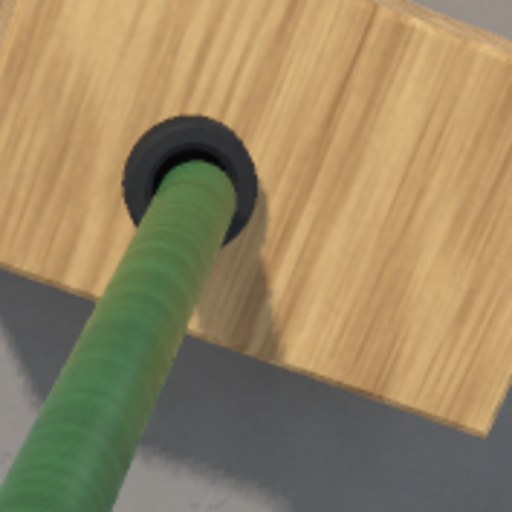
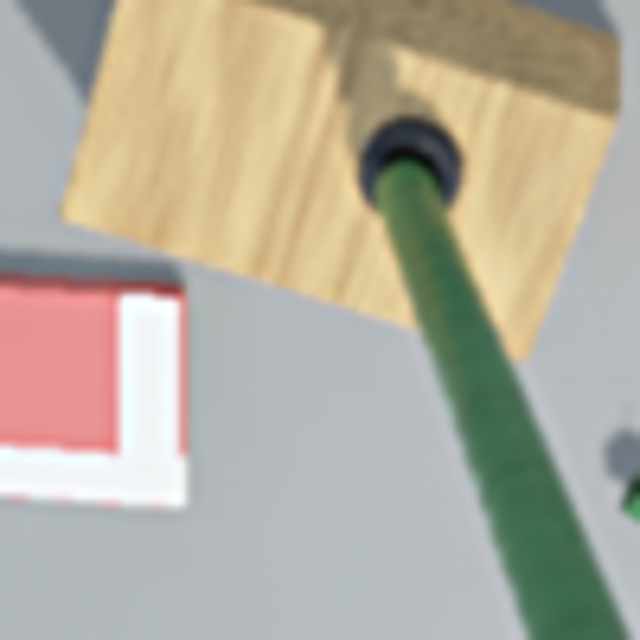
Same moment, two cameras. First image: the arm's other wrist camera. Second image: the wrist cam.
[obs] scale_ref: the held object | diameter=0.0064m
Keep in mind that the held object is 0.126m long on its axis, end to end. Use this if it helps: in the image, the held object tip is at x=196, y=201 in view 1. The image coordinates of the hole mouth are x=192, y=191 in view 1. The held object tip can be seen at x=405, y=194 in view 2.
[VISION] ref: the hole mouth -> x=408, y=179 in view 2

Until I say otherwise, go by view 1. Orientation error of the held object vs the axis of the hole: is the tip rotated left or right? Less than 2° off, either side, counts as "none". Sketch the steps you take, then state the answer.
Tip at x=196, y=201
50 mm back along its center line: x=90, y=426
If it were straight, that would be at x=277, y=369
The difference has a component of 182.3 px left
At about 16.42 px/mm, that's 182.3 / 16.42 = 11.1 mm
Its back end leans asin(11.1 / 50) = 13° that way, so its tip points right
Answer: right

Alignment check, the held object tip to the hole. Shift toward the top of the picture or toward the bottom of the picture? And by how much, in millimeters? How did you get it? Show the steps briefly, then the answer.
Tip at x=196, y=201, hole at x=192, y=191
Gap along the axis ≈ 3.8 mm
Pushed straight in, it lands at x=192, y=191
Its miss has a component of 0.6 px toward the bottom of the picture
Scale that way ≈ 12.37 px/mm
Offset = 0.6 / 12.37 = 0.0 mm
Answer: 0.0 mm

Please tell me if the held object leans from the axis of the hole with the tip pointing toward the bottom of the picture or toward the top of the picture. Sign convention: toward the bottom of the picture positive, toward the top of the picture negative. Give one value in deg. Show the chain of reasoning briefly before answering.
Tip at x=196, y=201
50 mm back along its center line: x=90, y=426
If it were straight, that would be at x=277, y=369
The difference has a component of 63.4 px toward the bottom of the picture
At about 16.05 px/mm, that's 63.4 / 16.05 = 4.0 mm
Its back end leans asin(4.0 / 50) = 5° that way, so its tip points toward the top of the picture
Answer: -5
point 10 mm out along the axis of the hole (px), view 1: x=204, y=216
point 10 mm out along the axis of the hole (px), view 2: x=399, y=220
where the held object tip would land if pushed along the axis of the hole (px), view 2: x=408, y=178
